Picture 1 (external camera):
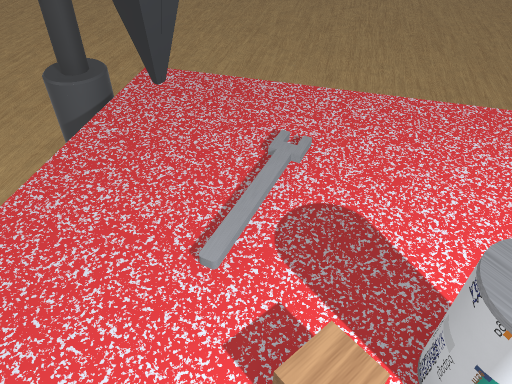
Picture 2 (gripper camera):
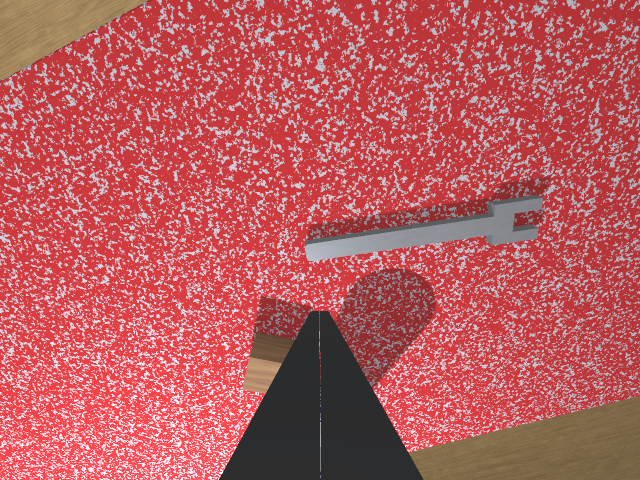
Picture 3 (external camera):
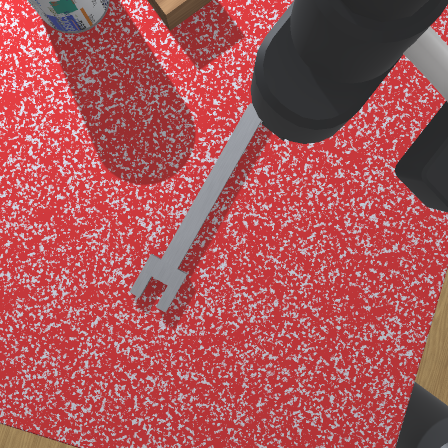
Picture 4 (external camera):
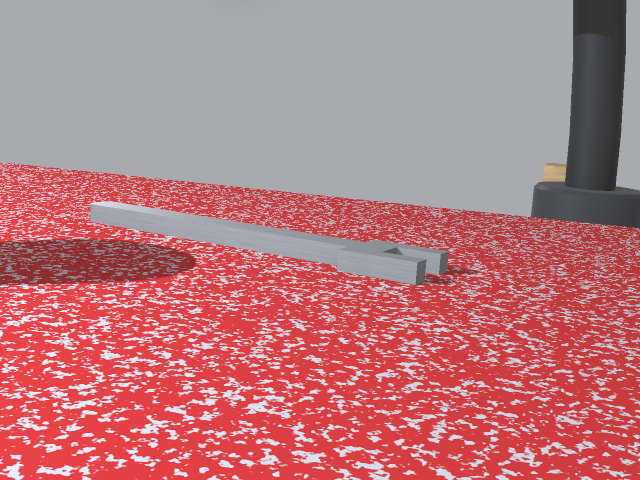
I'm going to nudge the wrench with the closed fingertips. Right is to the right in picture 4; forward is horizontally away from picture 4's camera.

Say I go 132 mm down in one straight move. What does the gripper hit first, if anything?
Nothing
